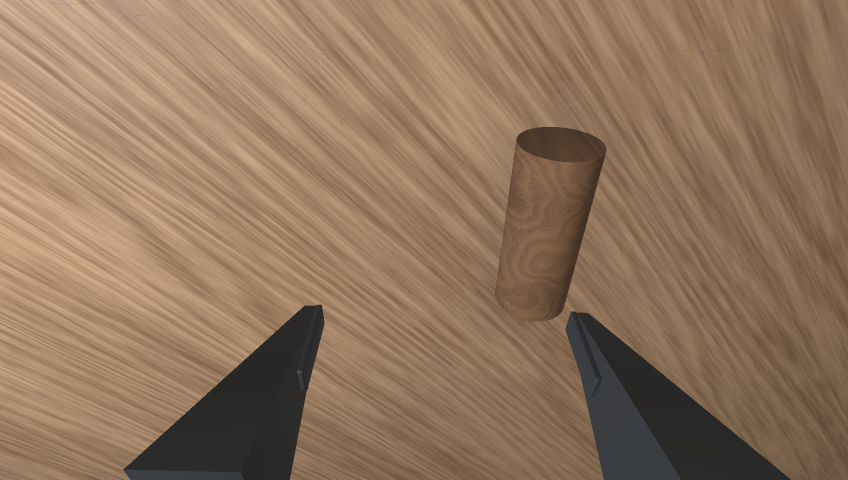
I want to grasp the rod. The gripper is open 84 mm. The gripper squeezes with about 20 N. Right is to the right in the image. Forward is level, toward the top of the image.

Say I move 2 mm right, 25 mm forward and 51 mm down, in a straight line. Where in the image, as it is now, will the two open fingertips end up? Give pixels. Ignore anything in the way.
(343, 177) and (550, 184)

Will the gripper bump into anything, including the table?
No.
